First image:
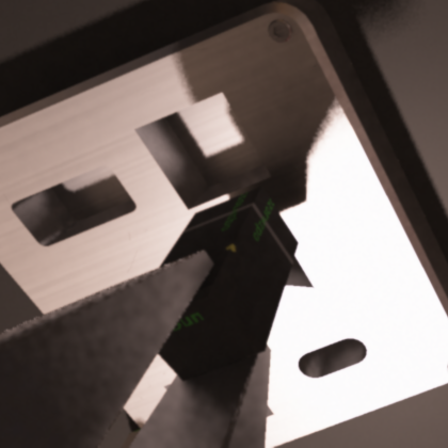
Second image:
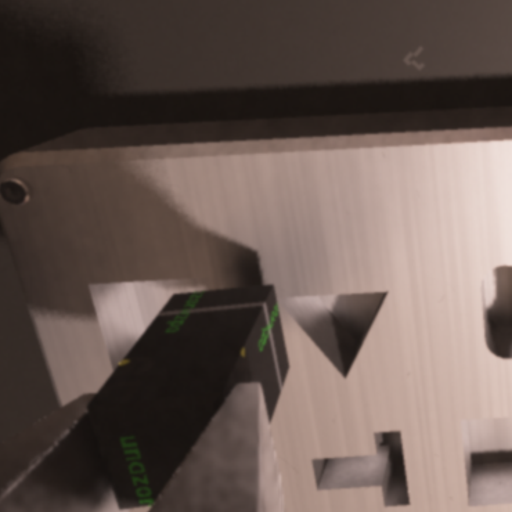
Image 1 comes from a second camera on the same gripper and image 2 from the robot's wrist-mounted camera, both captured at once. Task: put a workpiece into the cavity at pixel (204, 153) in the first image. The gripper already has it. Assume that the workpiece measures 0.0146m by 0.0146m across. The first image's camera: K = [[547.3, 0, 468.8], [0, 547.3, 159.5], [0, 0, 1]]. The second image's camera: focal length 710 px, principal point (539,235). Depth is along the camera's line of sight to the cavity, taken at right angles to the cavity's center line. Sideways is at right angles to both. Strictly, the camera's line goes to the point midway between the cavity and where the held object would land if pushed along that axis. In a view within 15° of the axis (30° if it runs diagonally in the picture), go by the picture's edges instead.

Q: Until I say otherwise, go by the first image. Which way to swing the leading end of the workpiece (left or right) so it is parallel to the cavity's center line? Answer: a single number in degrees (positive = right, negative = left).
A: 1

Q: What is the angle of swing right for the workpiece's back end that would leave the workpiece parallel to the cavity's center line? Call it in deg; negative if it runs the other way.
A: -1

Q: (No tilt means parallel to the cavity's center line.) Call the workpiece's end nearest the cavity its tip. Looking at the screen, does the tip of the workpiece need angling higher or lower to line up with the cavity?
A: Lower

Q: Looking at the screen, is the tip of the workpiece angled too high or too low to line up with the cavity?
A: Too high

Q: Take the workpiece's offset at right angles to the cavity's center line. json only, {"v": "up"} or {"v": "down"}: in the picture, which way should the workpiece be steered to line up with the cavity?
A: {"v": "up"}

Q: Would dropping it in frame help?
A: No
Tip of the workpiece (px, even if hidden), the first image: (249,225)
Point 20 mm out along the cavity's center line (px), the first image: (160,193)
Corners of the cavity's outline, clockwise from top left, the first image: (134,129), (222,92), (271,176), (188,210)
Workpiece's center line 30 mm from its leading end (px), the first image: (198,332)
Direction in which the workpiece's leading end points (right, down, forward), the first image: [-0.10, -0.44, 0.89]
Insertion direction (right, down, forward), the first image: [-0.08, -0.36, 0.93]
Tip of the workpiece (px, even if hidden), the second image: (235,328)
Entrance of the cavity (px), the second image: (163,334)
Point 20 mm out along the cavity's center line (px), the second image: (100,401)
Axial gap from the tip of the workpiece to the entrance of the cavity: 8.0 mm
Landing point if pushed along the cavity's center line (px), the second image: (251,306)
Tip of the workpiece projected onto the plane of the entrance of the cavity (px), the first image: (260,208)

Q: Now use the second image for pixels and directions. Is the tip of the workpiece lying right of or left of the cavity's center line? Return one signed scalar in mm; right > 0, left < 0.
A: 7.9

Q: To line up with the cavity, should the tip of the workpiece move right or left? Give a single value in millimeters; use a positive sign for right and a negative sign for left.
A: -7.9
